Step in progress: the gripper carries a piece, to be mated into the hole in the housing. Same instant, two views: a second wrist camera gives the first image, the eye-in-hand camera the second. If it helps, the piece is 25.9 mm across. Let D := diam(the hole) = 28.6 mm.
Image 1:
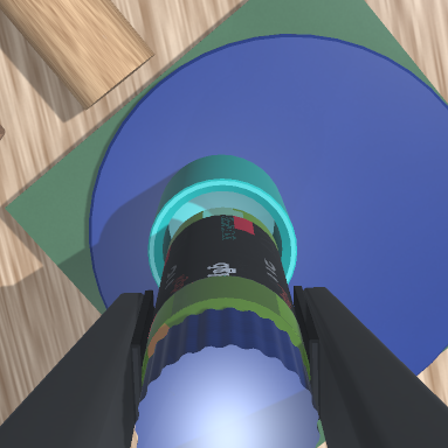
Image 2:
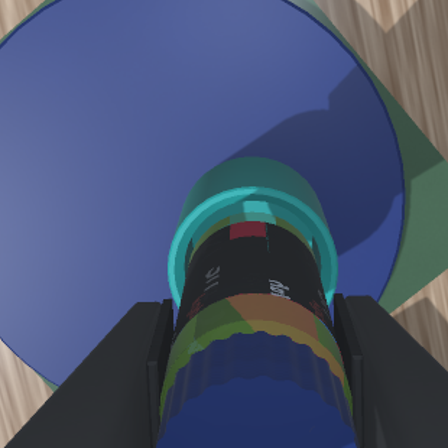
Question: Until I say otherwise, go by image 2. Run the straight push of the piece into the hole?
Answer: Yes. It's lined up and straight, so push it straight in.

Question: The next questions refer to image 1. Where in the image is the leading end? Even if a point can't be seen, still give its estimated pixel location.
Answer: (222, 259)

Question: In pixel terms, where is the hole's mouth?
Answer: (222, 252)

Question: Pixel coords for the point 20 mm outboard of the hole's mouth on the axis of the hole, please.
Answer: (223, 283)

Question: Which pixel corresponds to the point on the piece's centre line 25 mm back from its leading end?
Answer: (223, 302)

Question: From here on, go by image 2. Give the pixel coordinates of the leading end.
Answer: (252, 271)

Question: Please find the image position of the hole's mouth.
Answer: (252, 270)

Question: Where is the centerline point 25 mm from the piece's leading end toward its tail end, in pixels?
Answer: (253, 322)

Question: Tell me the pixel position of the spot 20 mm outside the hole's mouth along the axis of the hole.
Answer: (253, 309)

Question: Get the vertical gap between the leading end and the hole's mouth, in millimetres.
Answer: 2.6

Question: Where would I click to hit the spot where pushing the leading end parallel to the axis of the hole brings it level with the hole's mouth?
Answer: (252, 266)

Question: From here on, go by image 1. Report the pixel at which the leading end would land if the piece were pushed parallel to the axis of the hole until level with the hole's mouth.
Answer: (222, 255)

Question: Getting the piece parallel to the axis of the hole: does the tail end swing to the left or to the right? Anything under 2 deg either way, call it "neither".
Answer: neither
